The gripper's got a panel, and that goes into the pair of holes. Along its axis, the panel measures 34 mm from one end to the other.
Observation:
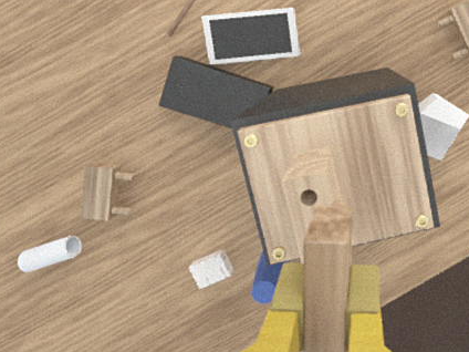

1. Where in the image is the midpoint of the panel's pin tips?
(337, 245)

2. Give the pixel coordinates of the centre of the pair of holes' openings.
(316, 232)

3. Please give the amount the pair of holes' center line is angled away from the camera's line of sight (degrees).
28 deg

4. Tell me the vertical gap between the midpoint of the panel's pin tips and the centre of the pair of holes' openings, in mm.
15.4 mm

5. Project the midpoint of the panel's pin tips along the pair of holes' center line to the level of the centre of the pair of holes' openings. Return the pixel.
(338, 224)

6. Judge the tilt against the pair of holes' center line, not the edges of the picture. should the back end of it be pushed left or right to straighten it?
right

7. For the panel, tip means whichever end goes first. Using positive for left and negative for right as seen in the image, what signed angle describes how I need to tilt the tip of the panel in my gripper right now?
4°

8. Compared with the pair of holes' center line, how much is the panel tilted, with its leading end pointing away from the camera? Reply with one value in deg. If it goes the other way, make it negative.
-2

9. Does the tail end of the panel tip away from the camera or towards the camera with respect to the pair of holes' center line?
away

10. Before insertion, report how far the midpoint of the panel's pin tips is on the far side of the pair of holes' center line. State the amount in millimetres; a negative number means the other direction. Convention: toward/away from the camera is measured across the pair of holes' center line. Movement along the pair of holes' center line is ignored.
-3.8

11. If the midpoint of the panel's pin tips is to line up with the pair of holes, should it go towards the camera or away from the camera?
away

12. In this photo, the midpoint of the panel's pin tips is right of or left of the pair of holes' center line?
right

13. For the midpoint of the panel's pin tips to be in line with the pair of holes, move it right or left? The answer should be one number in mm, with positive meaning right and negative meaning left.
-8.0

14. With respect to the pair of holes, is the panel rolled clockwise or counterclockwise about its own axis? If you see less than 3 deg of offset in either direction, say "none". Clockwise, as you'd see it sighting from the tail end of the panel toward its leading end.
clockwise
